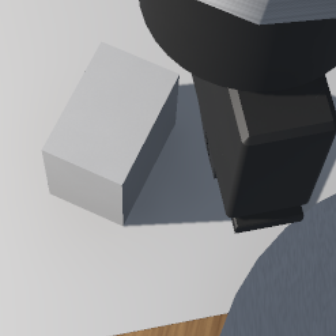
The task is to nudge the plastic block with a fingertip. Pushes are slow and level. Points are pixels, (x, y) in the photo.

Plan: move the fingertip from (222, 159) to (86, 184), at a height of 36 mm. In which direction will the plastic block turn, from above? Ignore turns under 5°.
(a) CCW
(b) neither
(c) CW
c
